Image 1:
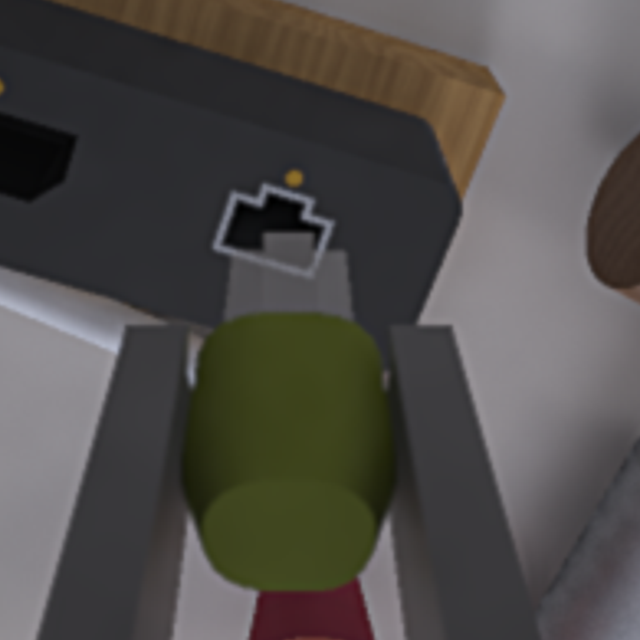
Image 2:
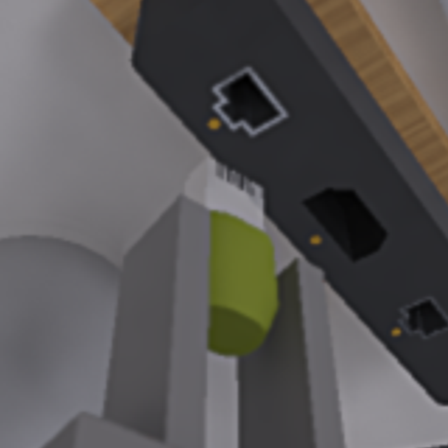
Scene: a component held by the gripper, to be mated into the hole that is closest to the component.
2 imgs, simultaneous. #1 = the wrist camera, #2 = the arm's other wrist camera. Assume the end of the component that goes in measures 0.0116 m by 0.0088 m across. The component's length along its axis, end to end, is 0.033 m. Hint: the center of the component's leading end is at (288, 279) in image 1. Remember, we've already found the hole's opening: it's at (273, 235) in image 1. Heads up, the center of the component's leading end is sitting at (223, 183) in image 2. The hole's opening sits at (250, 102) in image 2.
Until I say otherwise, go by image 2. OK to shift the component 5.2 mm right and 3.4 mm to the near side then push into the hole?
Not yet. Twist the component 18.4 degrees clockwise, as seen from its tail end. Then make that move, and guide it straight in.
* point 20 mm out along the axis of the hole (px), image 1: (270, 330)
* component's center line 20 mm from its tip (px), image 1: (288, 410)
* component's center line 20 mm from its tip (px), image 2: (223, 266)
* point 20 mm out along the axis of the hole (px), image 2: (253, 168)
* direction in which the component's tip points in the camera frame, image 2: [0.00, -0.65, 0.76]
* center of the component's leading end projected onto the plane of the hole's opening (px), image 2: (223, 117)
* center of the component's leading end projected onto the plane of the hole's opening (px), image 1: (288, 192)
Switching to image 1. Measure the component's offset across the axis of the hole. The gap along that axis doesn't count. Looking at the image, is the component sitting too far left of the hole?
No
